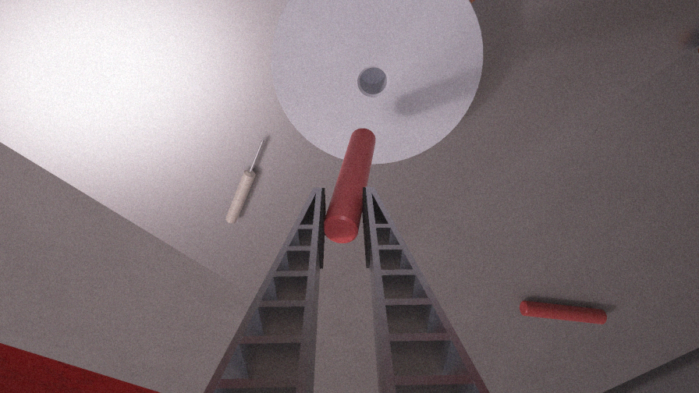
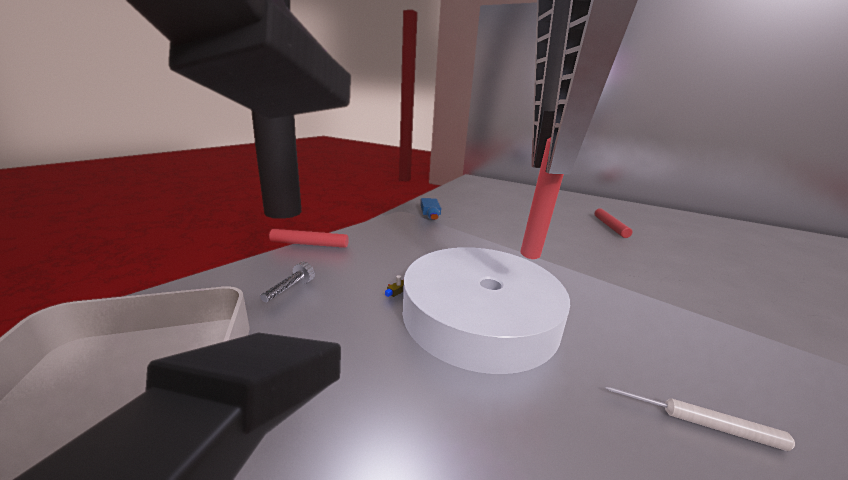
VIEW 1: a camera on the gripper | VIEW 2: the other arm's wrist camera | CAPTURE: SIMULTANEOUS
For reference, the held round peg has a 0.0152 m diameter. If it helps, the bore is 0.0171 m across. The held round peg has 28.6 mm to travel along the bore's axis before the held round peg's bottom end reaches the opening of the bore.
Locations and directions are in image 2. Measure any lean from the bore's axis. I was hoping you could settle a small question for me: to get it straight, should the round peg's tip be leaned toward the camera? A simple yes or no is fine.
Yes
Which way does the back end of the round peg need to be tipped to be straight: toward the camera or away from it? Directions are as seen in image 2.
The back end needs to be tipped away from the camera.
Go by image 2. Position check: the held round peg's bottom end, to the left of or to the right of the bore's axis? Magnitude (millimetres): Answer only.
Right, 25 mm
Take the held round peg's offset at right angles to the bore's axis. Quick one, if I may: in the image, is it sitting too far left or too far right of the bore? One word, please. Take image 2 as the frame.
right
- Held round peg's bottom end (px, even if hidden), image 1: (363, 139)
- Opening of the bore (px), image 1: (373, 81)
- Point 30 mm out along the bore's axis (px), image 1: (374, 100)
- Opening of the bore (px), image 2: (490, 283)
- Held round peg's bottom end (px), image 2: (530, 254)
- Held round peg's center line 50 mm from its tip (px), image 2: (546, 193)
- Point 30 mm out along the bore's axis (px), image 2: (496, 249)
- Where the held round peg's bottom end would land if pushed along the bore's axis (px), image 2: (523, 286)
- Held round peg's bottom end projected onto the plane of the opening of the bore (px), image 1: (363, 118)
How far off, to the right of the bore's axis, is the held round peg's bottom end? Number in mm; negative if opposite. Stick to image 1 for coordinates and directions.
-7
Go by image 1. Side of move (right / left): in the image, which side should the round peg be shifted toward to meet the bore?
Right
